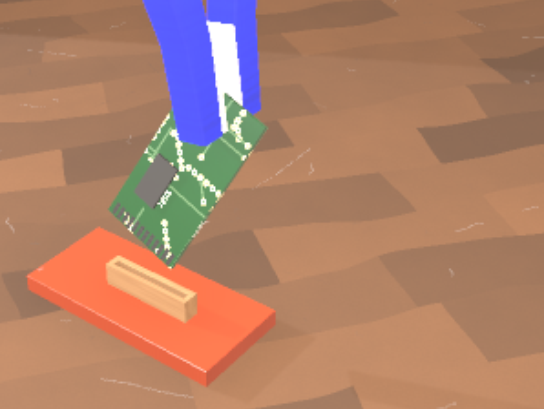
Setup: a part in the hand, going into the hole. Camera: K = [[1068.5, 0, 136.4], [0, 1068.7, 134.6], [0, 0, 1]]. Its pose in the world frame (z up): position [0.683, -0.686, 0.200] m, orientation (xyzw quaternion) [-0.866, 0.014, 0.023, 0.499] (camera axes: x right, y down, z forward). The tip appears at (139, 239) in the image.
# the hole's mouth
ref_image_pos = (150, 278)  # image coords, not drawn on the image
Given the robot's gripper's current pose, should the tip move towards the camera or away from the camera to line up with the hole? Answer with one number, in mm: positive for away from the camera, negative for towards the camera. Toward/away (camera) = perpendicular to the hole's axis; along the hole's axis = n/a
1.1
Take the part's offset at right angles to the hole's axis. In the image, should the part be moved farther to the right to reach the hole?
Yes
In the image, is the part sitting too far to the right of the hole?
No
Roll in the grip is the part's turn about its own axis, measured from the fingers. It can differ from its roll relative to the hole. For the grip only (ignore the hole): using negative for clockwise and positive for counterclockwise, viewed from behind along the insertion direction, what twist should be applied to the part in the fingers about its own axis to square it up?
5.2°
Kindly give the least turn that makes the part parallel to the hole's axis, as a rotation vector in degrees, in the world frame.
[7, -33, 0]
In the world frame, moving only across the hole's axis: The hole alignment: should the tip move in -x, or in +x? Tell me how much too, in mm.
+x, 2.2 mm
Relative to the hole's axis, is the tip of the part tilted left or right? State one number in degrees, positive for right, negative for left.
-33.3
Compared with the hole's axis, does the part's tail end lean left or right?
Right
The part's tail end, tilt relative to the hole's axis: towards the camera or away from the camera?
Away
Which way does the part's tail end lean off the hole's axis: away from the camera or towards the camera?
Away
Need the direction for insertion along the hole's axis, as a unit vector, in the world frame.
[0.00, 0.00, -1.00]
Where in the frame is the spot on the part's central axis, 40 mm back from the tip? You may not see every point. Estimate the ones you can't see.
(215, 122)
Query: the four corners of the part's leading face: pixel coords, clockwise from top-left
(107, 210), (110, 209), (173, 269), (170, 269)
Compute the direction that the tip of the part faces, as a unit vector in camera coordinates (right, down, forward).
[-0.50, 0.80, 0.33]
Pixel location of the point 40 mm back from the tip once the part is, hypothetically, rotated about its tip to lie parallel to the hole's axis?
(131, 112)
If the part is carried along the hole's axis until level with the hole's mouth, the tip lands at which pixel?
(142, 281)
